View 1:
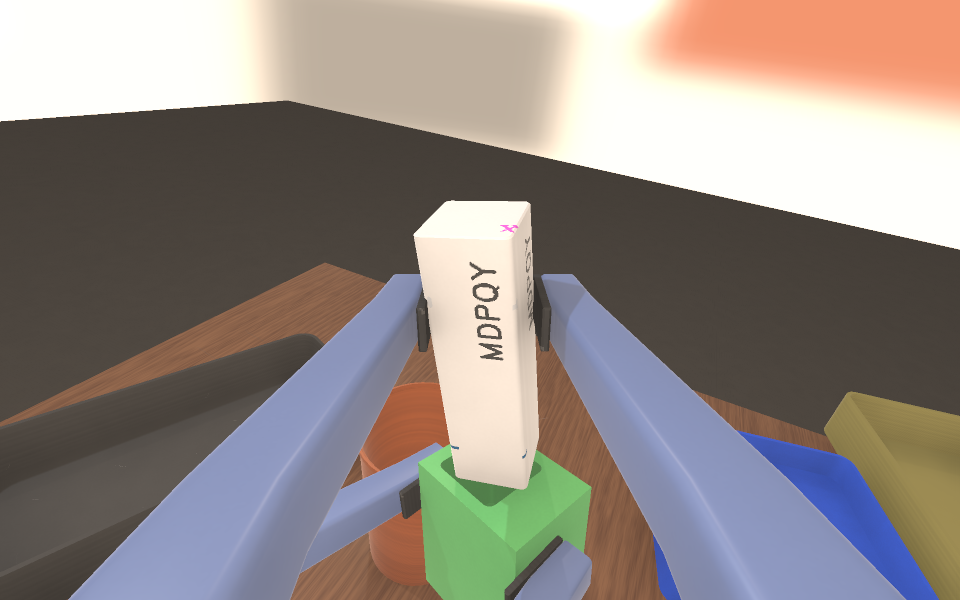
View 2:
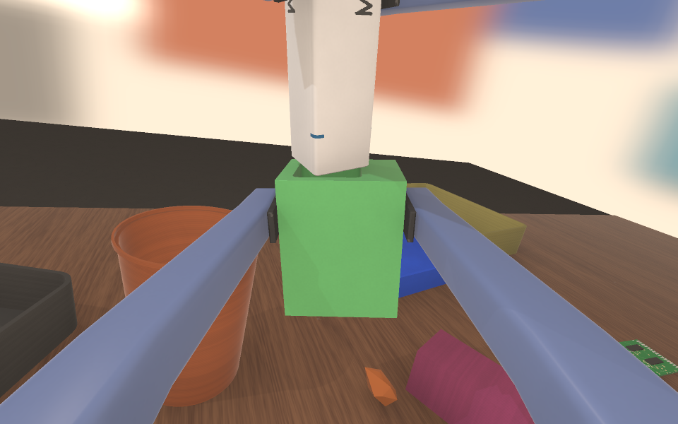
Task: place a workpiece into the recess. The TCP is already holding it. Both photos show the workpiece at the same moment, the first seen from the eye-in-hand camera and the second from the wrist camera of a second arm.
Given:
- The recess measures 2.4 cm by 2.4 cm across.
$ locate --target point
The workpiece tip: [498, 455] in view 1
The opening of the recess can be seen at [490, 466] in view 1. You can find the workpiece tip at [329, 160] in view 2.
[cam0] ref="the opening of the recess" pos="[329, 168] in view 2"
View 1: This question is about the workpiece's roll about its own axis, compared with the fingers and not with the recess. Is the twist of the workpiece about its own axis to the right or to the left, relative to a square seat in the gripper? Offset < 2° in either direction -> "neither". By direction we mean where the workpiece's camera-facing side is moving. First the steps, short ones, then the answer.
Across its tip, its midline runs from [466, 449] to [532, 460]
Square in the fingers, that would run from [464, 457] to [532, 453]
So it's rolled about 16° to the left
So: left

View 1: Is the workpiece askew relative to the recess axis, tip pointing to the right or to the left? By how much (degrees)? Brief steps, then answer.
Tip at [498, 455]
50 mm back along its center line: [485, 325]
If it were straight, that would be at [501, 313]
The difference has a component of 15.2 px to the left
At about 3.69 px/mm, that's 15.2 / 3.69 = 4.1 mm
Its back end leans asin(4.1 / 50) = 5° that way, so its tip points to the right
So: 5° right

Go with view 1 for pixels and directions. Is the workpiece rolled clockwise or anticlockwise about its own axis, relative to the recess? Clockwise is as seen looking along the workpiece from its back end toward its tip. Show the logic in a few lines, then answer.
Across its tip, its midline runs from [466, 449] to [532, 460]
Matched to the recess, that would run from [476, 437] to [523, 474]
So it's rolled about 31° anticlockwise
So: anticlockwise

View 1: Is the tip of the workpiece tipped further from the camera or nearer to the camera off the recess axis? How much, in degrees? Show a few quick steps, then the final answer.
If it were straight, the workpiece would be seen about 49° from end-on
It's seen about 41° from end-on
Its back end leans 49 - 41 = 8° nearer to the camera, so its tip points further from the camera
So: 8° further

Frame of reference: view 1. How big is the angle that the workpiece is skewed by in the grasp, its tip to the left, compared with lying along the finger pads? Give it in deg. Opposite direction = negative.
-5

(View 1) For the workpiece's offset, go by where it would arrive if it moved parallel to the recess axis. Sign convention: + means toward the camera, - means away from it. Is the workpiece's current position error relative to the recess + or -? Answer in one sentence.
The error is -.
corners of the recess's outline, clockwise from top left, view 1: [437, 464], [492, 431], [544, 468], [489, 509]
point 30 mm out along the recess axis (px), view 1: [491, 386]
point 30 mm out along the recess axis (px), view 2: [327, 82]
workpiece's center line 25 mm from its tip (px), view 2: [330, 92]
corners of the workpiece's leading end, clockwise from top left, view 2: [291, 155], [340, 148], [368, 166], [315, 176]
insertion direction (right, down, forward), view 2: [0.00, 0.93, 0.36]
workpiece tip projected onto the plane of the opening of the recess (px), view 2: [329, 166]
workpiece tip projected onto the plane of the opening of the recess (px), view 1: [498, 460]
